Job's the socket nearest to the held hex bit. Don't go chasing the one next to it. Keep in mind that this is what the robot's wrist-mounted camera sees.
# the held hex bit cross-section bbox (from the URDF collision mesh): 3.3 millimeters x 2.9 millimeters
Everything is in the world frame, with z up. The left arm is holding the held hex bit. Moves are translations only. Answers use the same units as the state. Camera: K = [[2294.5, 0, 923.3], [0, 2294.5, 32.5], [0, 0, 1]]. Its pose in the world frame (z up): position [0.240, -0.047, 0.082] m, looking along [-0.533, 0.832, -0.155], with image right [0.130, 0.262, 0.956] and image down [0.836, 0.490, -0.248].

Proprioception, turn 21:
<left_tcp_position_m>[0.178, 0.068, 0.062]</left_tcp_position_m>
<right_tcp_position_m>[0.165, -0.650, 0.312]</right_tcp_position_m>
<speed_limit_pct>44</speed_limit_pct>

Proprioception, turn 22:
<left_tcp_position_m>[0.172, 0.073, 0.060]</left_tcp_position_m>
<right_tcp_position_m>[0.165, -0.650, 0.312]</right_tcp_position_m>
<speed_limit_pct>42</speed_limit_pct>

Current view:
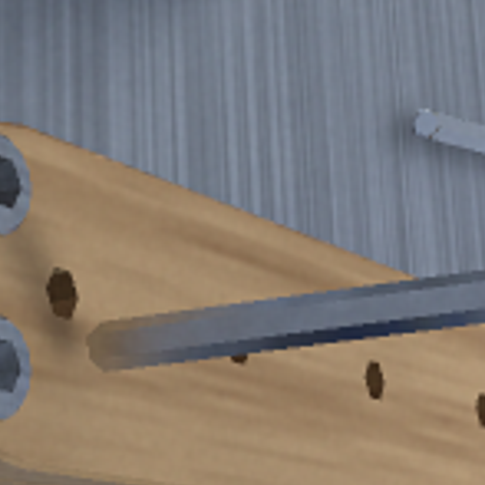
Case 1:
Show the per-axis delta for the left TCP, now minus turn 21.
[-0.006, 0.005, -0.002]

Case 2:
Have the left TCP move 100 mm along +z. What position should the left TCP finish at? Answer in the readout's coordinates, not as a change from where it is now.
[0.172, 0.073, 0.160]
